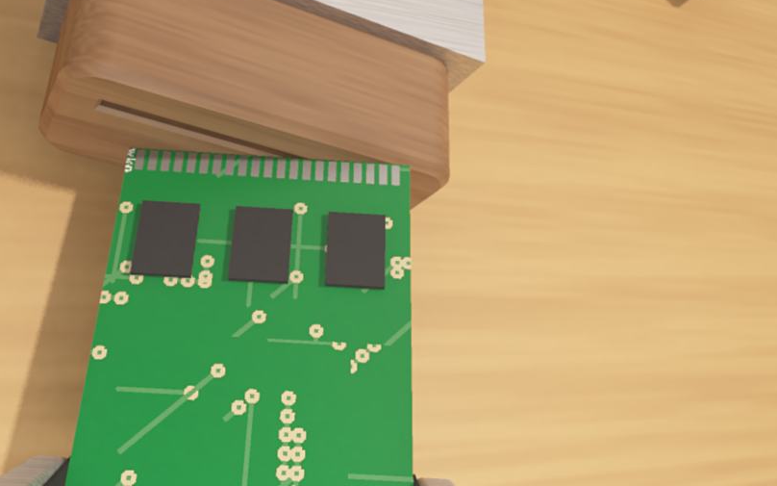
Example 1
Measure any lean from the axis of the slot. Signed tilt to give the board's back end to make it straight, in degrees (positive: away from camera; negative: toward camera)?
+4.2°
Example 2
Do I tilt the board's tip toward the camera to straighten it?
Yes.
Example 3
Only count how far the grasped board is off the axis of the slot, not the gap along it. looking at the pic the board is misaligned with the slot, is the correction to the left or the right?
to the left
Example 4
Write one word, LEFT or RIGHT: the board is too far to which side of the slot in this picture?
RIGHT
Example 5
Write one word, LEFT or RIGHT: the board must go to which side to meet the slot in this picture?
LEFT
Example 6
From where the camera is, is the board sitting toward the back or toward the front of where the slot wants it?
back
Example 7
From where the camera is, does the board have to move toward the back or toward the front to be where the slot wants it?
front
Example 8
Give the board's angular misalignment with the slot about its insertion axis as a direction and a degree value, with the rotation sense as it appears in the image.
anticlockwise 23.9 deg
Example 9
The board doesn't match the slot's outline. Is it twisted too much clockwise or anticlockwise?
anticlockwise
